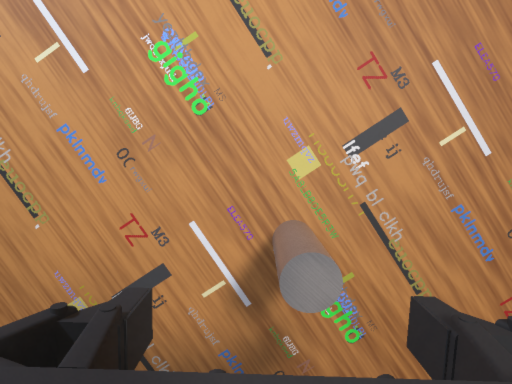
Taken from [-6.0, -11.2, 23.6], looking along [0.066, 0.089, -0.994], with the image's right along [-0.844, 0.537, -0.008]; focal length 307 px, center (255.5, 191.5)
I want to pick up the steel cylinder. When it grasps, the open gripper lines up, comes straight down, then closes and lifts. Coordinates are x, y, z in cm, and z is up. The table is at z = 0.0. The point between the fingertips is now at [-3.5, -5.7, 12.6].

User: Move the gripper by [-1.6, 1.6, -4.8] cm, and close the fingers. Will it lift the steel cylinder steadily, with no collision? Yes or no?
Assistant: Yes

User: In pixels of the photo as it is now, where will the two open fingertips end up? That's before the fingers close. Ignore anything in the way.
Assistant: [224, 278] and [405, 283]

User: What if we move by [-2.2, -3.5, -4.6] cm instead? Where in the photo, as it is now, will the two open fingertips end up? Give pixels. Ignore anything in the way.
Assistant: [179, 191] and [368, 196]

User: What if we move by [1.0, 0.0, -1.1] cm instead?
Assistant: [141, 312] and [373, 319]
